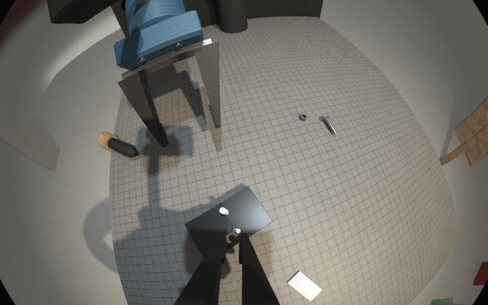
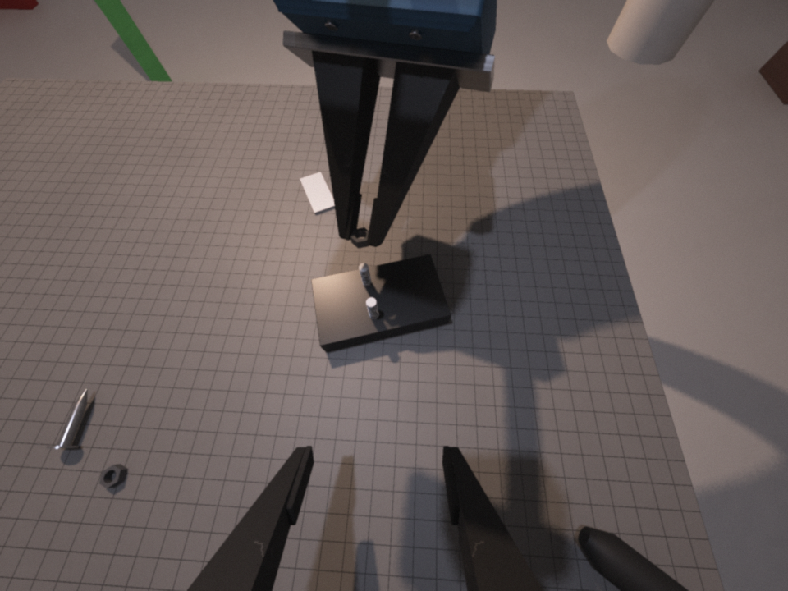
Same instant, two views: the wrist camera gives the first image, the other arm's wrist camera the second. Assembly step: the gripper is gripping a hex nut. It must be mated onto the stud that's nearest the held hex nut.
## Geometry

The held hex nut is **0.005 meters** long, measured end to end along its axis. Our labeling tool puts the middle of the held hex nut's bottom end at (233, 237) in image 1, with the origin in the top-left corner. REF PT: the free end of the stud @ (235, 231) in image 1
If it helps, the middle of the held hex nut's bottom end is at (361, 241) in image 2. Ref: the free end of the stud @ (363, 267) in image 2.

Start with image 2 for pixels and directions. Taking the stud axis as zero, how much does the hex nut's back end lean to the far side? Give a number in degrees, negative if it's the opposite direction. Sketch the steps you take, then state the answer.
If it were straight, the hex nut would be seen about 35° from end-on
It's seen about 43° from end-on
Its back end leans 43 - 35 = 8° to the far side, so its leading end points to the near side
=> 8
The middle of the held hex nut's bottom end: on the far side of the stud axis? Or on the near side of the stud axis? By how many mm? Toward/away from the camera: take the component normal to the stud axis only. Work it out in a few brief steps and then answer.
Leading end at (361, 241), stud at (363, 267)
Gap along the axis ≈ 20.8 mm
Pushed straight on, it lands at (366, 261)
Its miss has a component of 5.2 px to the far side
Scale that way ≈ 1.44 px/mm
Offset = 5.2 / 1.44 = 3.6 mm
=> far side, 3.6 mm
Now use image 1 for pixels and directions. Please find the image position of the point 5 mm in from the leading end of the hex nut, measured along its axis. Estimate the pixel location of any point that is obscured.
(232, 238)
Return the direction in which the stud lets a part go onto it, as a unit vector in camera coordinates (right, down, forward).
[0.05, 0.43, 0.90]
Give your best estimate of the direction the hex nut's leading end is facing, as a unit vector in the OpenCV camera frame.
[0.00, 0.30, 0.95]
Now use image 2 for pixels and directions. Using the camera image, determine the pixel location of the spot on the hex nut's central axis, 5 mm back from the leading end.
(360, 234)
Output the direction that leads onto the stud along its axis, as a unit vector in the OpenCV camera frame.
[0.01, 0.43, 0.90]
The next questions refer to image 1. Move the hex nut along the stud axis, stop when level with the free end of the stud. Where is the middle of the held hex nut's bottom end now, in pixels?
(235, 236)
